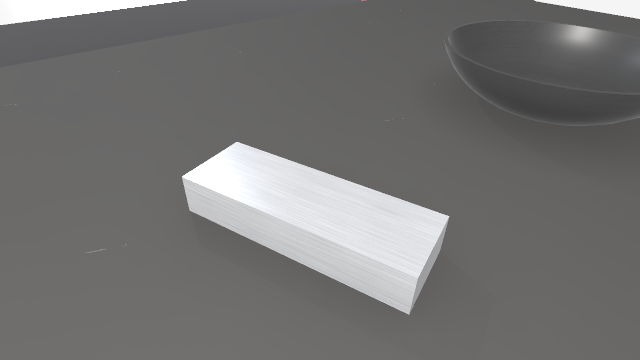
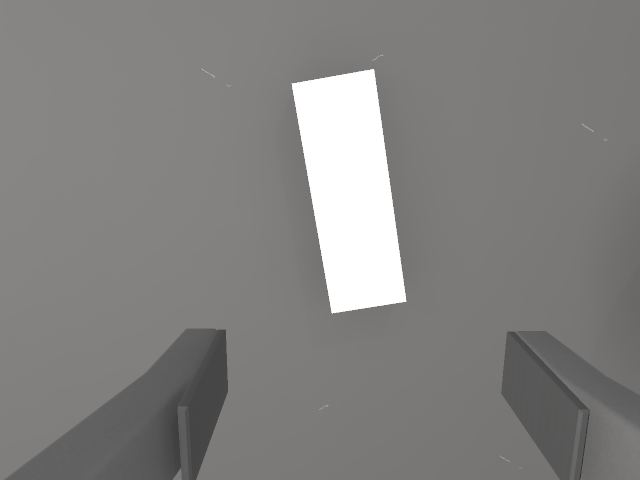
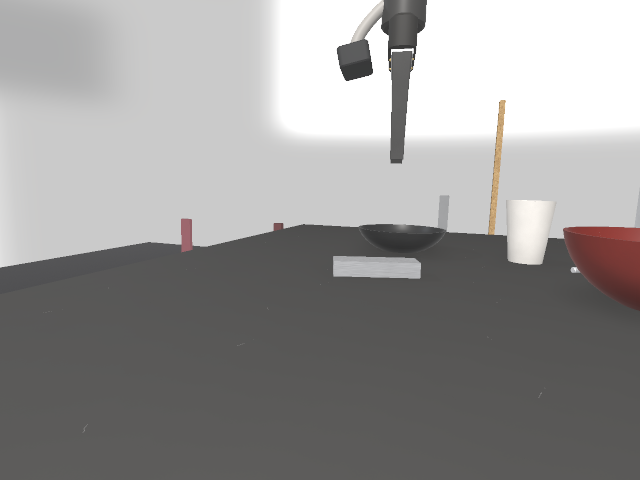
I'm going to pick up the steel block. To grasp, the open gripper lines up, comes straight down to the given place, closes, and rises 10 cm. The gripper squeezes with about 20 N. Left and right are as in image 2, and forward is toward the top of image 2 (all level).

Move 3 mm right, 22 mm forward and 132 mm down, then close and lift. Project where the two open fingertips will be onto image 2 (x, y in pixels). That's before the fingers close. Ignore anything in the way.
(284, 191) and (413, 192)

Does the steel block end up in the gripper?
Yes.

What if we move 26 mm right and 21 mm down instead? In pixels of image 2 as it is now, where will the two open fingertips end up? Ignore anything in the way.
(338, 324) and (571, 326)

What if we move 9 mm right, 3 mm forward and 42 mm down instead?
(281, 288) and (483, 290)

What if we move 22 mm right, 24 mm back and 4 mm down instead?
(324, 444) and (578, 446)

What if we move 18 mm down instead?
(240, 328) and (478, 330)

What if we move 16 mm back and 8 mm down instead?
(235, 406) and (486, 408)

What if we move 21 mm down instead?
(242, 323) and (474, 325)

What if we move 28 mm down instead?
(246, 314) and (466, 315)
